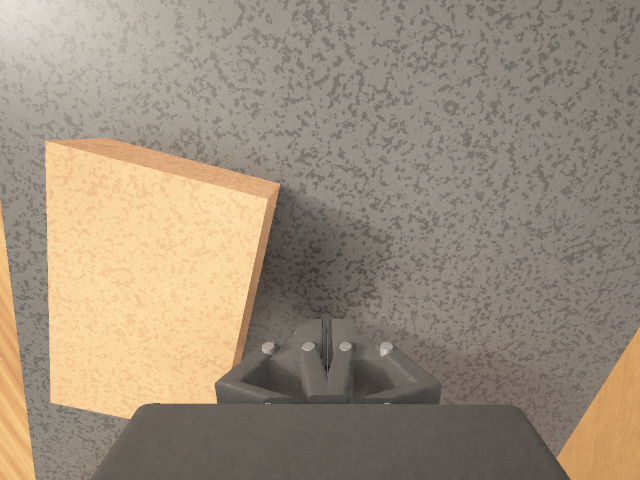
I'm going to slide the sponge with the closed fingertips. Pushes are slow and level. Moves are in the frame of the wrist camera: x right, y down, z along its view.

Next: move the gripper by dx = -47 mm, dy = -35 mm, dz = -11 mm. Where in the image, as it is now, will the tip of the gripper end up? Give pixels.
(214, 262)

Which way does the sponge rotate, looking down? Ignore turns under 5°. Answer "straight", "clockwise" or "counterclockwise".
counterclockwise
